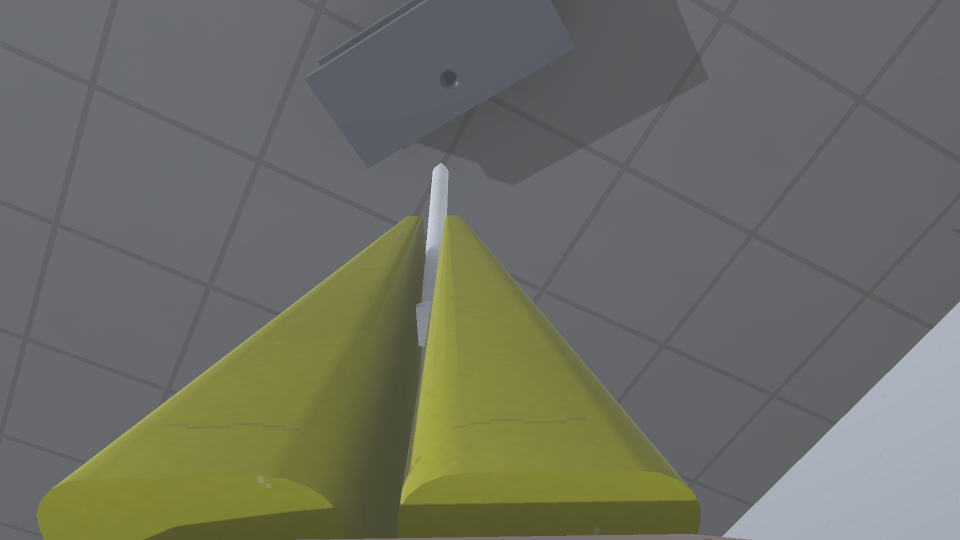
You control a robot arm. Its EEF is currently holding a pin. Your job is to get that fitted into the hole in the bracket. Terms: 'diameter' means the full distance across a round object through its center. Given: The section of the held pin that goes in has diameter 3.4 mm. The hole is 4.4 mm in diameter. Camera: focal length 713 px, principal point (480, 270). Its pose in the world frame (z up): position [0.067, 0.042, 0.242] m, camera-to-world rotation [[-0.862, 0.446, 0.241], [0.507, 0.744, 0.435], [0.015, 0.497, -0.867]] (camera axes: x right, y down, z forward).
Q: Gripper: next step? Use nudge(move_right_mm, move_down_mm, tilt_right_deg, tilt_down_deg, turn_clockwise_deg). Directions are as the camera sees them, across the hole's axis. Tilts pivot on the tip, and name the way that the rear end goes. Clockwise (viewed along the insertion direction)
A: nudge(0.3, -0.1, -1, 0, 0)
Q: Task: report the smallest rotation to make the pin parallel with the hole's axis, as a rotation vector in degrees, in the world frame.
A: [0, 0, 0]
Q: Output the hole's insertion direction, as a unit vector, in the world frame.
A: [0.00, 0.00, -1.00]
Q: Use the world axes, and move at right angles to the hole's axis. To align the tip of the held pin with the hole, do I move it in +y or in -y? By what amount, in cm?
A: 0.0 cm
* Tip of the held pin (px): (441, 164)
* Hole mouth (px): (449, 79)
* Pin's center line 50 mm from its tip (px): (433, 281)
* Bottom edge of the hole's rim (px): (449, 86)
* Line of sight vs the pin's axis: 21 deg
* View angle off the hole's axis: 15 deg
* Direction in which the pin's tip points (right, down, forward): [-0.02, -0.50, 0.87]
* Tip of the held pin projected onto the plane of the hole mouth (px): (448, 79)
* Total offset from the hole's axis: 0.0 cm
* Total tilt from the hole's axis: 1 deg
